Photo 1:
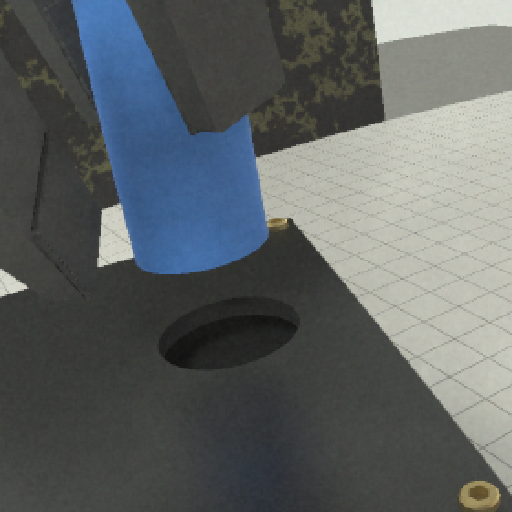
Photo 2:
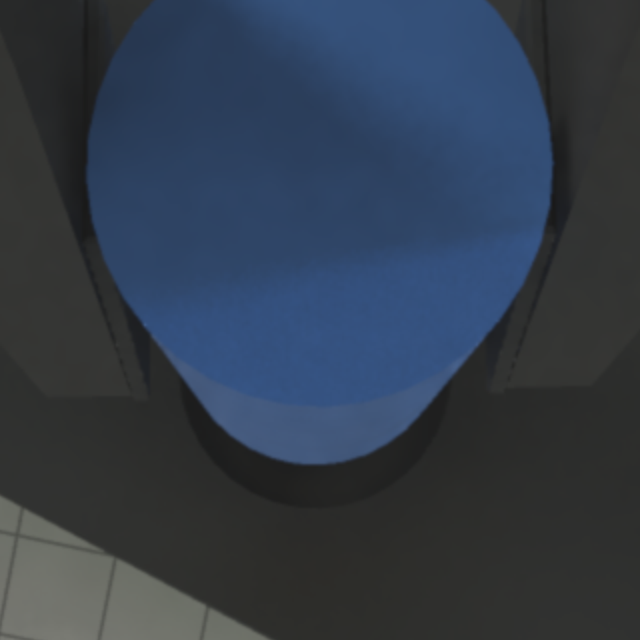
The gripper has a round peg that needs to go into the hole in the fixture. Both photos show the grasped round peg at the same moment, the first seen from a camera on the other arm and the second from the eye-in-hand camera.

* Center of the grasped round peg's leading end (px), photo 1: (201, 244)
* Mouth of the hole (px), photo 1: (228, 330)
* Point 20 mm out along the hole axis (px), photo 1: (210, 247)
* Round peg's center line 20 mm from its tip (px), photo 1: (181, 152)
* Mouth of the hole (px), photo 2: (315, 370)
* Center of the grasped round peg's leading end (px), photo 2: (314, 326)
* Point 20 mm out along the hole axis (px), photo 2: (316, 348)
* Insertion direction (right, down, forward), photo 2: [0.01, -0.10, 1.00]
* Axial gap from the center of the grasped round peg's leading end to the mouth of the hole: 0.0216 m
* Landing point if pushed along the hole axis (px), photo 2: (314, 353)
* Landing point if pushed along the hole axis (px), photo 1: (221, 334)
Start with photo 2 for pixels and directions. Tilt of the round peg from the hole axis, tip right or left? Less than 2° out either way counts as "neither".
neither
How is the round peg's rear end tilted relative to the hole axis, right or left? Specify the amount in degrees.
0.0°
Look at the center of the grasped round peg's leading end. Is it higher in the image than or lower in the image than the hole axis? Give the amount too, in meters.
0.0020 m higher
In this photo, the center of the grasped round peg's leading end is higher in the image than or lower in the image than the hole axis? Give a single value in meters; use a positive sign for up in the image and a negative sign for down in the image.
0.0020
